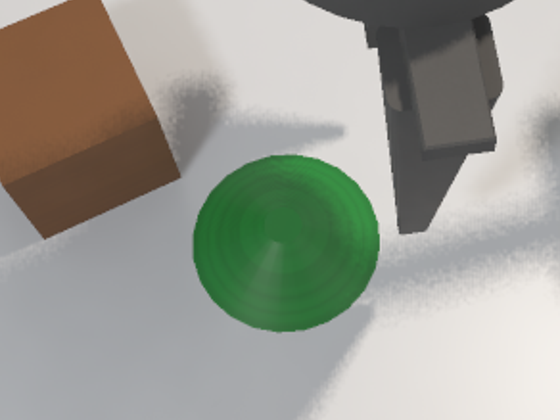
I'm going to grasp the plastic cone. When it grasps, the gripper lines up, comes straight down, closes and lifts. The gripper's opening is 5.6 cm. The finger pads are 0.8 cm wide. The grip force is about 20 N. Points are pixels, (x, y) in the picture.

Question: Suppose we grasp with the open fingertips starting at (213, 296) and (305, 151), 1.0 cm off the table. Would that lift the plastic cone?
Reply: No.
